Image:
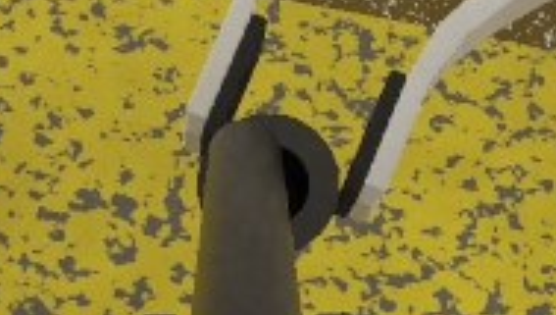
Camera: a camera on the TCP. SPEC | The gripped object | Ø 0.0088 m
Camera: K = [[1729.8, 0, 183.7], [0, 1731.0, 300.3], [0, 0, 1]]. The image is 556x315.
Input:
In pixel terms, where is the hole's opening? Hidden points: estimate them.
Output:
(268, 185)

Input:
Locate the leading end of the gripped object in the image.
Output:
(244, 154)

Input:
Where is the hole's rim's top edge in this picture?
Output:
(268, 143)

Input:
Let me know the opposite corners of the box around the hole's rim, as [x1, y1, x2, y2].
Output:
[227, 143, 309, 226]

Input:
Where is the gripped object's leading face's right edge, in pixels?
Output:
(280, 154)

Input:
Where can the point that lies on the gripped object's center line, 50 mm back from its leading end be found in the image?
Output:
(245, 245)

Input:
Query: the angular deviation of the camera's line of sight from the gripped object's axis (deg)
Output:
9.6°

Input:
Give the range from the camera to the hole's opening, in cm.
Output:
21.2 cm

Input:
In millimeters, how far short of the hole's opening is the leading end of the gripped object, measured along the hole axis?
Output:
Unclear from nearly end-on: about 0 to 19 mm. A side view would settle it.

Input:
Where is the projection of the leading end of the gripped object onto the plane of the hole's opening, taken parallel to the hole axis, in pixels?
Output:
(245, 155)

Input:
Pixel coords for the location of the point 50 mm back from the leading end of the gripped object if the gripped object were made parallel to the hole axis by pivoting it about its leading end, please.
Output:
(221, 142)

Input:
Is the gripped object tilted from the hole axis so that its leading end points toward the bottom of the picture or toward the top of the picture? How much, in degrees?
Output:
Up, 10.9°

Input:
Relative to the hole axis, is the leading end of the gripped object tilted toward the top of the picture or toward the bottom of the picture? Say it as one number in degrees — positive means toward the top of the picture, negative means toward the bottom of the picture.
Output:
10.9

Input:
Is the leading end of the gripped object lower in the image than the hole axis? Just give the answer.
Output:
No

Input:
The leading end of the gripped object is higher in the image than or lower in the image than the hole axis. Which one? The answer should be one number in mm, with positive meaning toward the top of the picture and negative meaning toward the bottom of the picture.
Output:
3.6

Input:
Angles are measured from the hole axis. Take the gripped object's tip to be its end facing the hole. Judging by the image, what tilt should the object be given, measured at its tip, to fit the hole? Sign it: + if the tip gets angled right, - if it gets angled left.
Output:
2.5°

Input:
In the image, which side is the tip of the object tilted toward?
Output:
Left

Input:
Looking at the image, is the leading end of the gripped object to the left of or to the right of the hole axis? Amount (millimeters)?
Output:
Left, 2.8 mm
